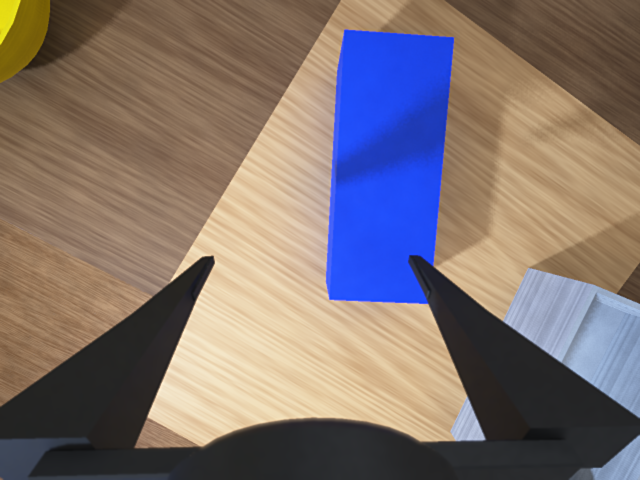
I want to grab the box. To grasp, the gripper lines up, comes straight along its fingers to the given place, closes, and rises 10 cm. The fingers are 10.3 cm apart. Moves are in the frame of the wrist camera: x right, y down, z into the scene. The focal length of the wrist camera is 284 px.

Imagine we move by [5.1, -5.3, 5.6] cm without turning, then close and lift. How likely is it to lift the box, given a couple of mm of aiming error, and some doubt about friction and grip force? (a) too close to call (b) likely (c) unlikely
b
